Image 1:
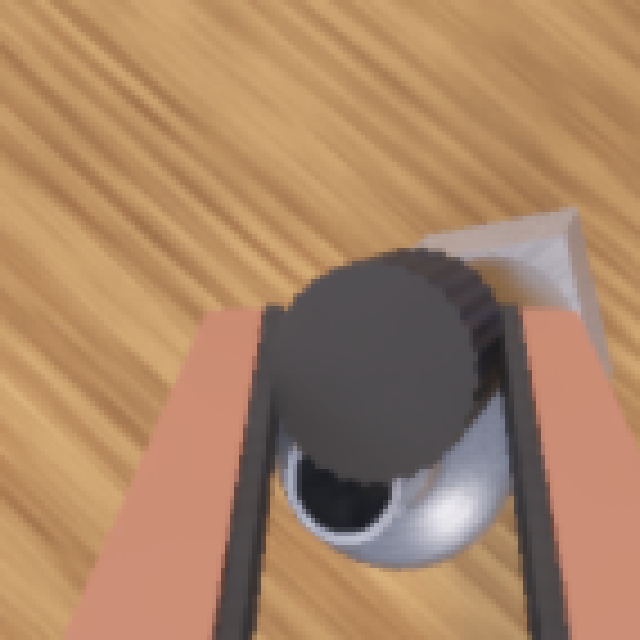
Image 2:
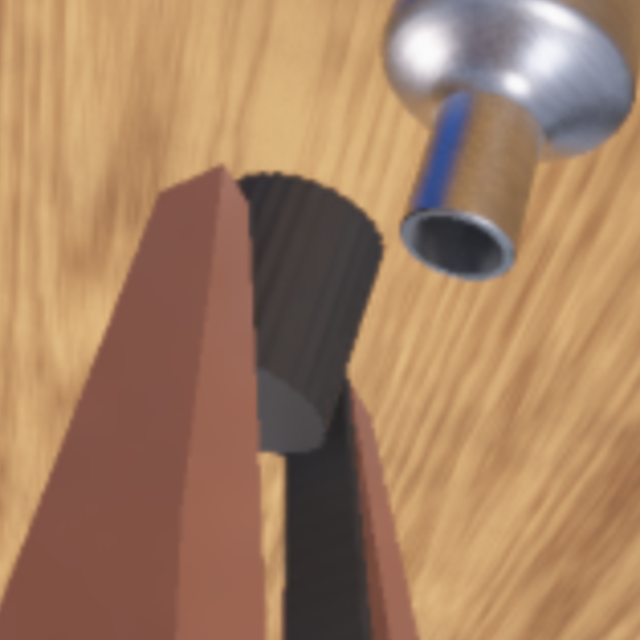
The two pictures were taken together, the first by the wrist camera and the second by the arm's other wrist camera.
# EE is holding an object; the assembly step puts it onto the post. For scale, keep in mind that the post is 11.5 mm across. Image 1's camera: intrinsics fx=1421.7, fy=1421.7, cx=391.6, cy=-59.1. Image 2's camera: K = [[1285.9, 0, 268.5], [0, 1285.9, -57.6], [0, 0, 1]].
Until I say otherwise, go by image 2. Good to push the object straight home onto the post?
No. Move the object 14.8 mm right and 2.8 mm towards the camera. Then slide it straight on.
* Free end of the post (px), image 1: (343,481)
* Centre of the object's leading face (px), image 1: (417,341)
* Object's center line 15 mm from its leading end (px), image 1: (383,363)
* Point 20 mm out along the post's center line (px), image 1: (283,536)
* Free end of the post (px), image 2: (455,246)
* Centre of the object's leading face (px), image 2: (301,226)
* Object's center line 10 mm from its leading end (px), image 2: (269,312)
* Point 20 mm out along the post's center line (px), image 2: (403,435)
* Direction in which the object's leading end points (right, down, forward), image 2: [0.33, -0.66, 0.68]
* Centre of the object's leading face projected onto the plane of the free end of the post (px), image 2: (308,210)
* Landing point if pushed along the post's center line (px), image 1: (421,338)
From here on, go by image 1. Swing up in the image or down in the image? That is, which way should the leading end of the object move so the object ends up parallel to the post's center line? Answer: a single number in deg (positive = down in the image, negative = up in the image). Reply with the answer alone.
0
